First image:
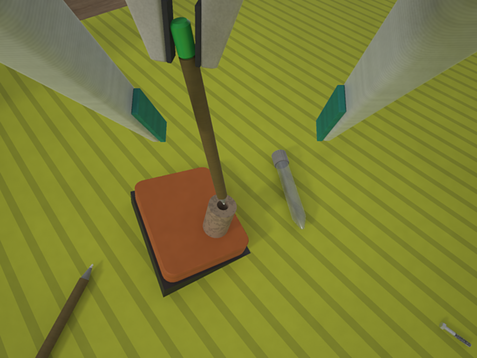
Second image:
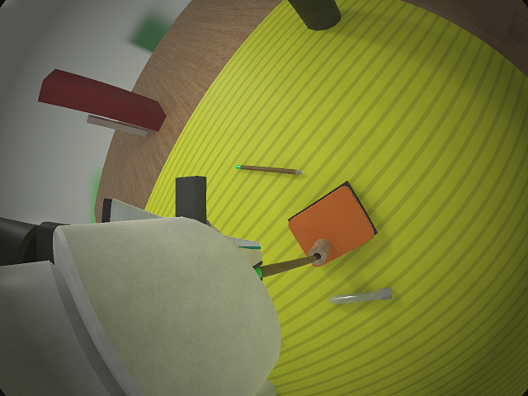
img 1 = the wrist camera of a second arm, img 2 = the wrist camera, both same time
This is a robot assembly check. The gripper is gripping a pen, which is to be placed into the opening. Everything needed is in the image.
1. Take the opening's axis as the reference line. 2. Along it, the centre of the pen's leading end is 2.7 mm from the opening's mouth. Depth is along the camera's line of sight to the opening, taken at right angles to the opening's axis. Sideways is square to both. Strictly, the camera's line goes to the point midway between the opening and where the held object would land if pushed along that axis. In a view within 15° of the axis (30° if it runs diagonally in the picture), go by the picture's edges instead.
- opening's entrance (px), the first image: (222, 205)
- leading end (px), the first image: (224, 204)
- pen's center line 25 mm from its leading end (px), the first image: (219, 185)
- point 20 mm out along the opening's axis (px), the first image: (228, 189)
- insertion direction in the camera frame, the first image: [-0.23, 0.63, 0.74]
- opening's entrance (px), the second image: (317, 256)
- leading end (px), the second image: (315, 257)
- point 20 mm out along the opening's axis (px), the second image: (312, 263)
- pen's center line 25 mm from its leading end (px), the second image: (308, 260)
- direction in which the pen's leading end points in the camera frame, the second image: [0.53, 0.18, 0.83]
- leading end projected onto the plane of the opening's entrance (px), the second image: (316, 256)
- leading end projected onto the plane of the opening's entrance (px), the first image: (223, 206)

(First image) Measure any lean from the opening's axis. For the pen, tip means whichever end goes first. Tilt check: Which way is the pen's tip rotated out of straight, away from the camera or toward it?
The tip is rotated 9° away from the camera.

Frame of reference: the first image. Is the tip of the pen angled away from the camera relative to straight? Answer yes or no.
yes

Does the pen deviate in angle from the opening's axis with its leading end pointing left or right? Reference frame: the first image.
right

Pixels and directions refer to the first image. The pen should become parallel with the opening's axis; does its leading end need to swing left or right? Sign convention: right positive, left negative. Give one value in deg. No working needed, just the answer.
-16

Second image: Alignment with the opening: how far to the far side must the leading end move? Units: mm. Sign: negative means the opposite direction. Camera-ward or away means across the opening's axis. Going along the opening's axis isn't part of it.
-0.8
